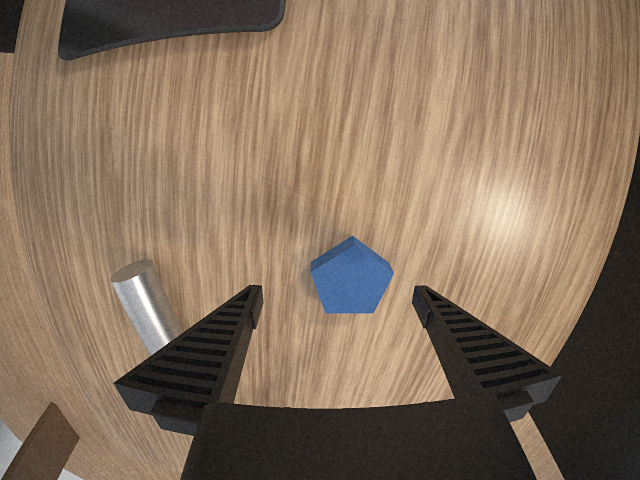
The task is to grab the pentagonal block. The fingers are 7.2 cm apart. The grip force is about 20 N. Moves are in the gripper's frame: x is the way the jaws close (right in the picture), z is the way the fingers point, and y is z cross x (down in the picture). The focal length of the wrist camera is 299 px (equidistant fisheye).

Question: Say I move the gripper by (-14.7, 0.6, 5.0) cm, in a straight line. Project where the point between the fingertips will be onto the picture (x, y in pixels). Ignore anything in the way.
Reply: (129, 255)

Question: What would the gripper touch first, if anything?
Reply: The steel rod

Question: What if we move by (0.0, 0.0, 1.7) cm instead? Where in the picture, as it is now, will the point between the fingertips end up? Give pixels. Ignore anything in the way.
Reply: (337, 277)

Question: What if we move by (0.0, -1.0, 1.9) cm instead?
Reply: (337, 258)

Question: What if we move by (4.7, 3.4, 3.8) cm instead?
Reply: (405, 306)

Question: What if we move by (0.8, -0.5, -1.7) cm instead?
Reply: (361, 306)

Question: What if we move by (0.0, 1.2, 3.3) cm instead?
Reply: (335, 282)

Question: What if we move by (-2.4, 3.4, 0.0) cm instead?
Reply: (291, 347)

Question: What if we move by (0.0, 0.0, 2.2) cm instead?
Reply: (336, 273)
